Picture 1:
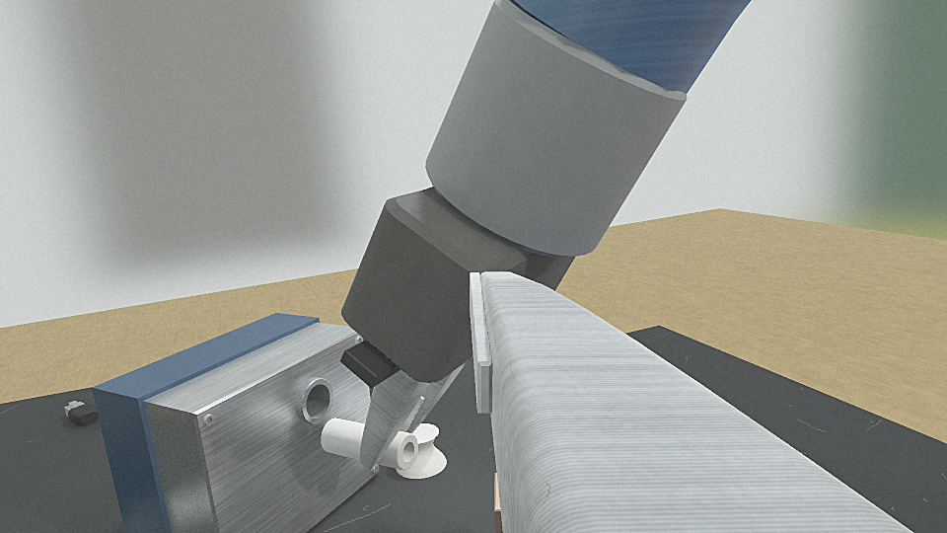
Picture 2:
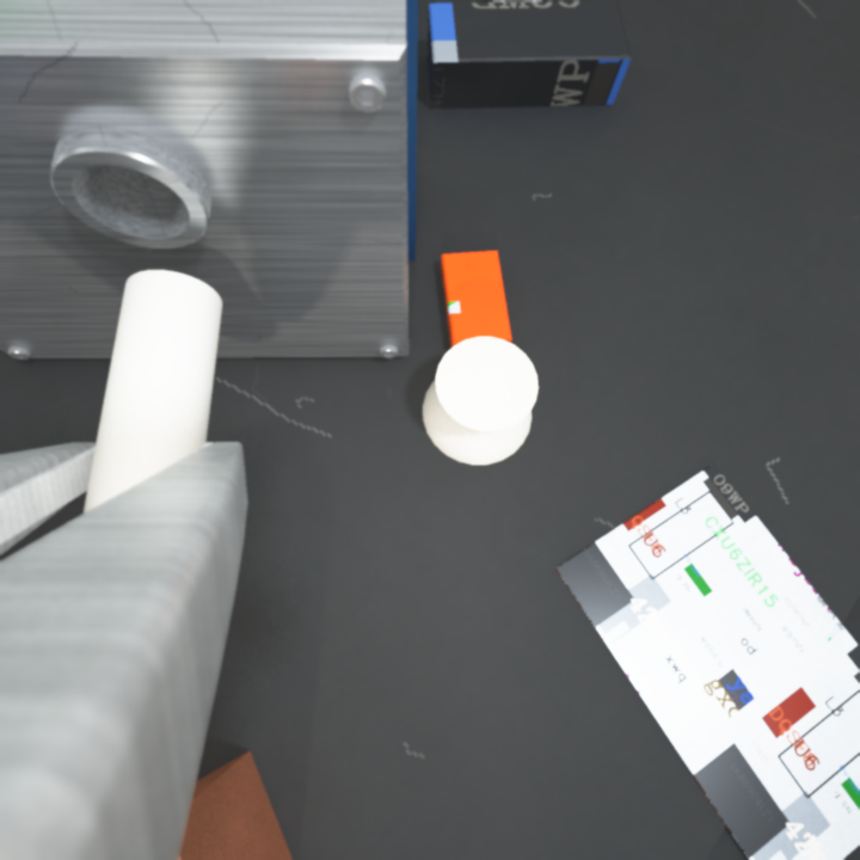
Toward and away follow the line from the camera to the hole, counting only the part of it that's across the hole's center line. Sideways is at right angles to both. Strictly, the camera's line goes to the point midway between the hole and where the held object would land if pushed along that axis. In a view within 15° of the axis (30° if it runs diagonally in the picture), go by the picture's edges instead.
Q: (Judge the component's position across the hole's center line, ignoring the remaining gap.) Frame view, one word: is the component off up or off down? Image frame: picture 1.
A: down

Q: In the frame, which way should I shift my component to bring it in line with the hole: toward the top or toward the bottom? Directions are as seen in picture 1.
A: top

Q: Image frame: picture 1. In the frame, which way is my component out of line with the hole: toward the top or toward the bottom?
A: bottom

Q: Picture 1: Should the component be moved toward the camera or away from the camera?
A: toward the camera

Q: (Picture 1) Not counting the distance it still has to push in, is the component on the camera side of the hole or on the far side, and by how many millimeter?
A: On the far side, 10 mm.
